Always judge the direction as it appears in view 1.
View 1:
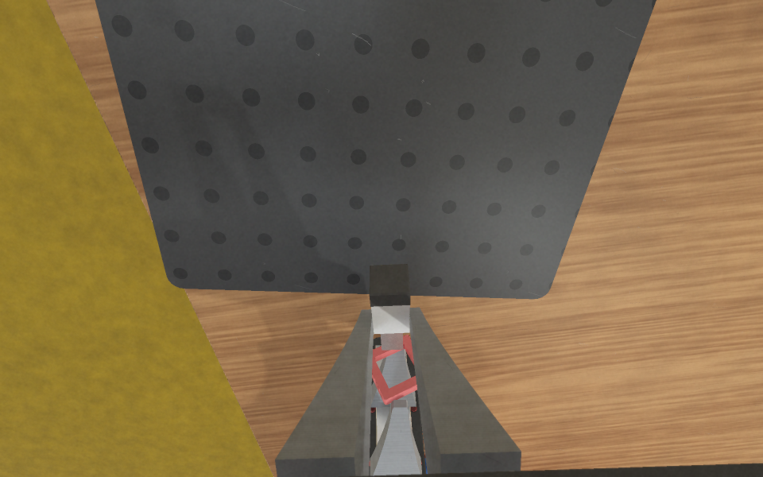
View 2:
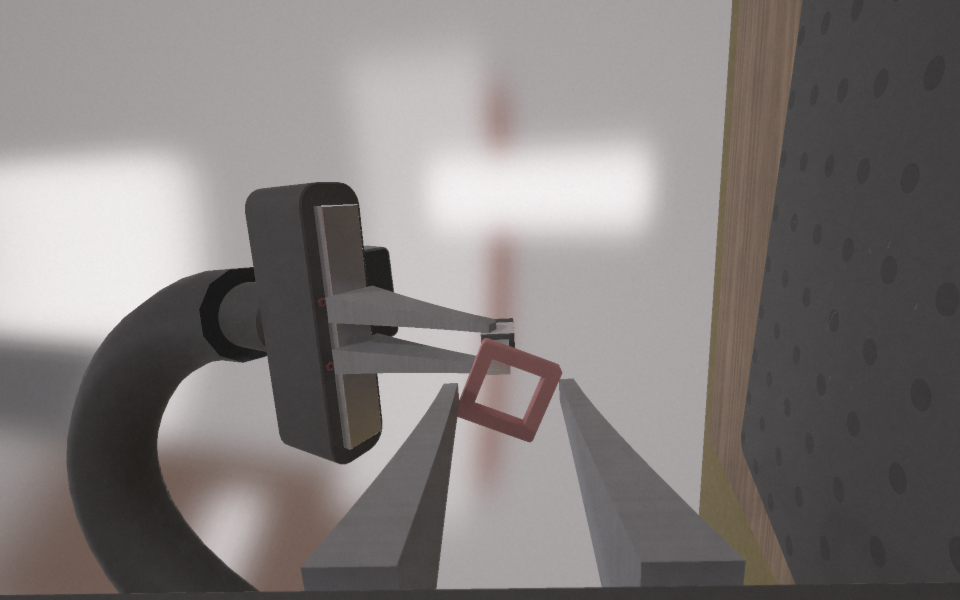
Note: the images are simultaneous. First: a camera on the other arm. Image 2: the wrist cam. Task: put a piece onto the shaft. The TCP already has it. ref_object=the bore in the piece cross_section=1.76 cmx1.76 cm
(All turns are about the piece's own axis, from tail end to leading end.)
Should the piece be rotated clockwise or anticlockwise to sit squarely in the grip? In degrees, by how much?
Clockwise, 24°

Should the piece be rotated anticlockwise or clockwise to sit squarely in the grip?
Clockwise

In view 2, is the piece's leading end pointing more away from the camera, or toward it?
Away
